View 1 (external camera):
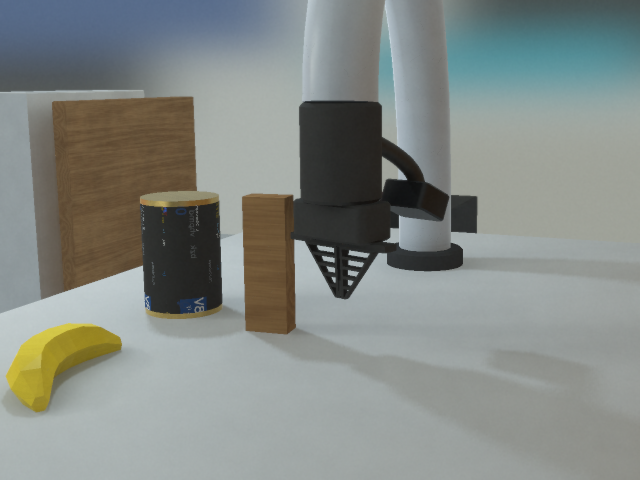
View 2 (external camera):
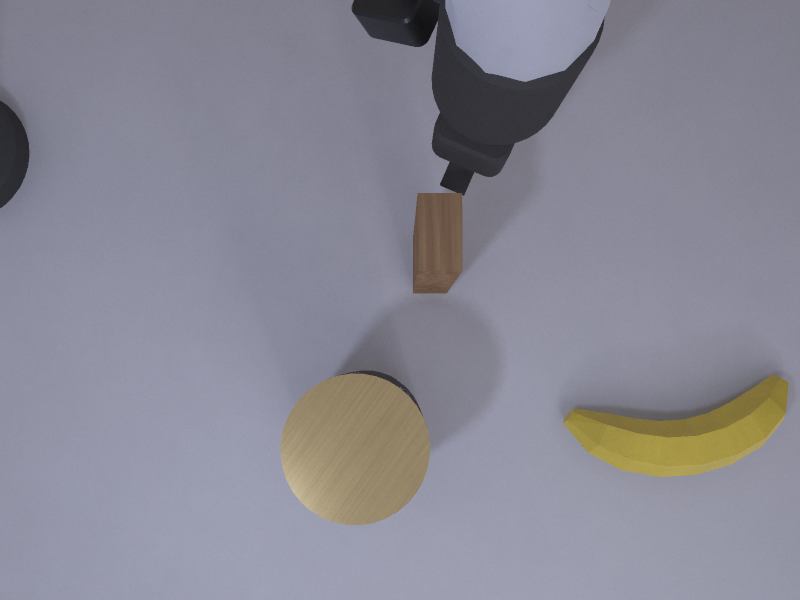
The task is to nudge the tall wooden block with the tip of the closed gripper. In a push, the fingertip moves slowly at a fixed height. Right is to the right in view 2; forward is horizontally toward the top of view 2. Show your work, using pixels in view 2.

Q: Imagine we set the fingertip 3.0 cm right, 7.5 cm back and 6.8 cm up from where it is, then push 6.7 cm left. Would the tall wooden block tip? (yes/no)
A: Center of mass: [434, 250]
Path: [554, 236] to [423, 236]
The push is 10.8 cm up, and the edge of the base is 1.1 cm past the center of mass.
Tipping takes table friction over about 0.1, and most tables have more.
Answer: yes
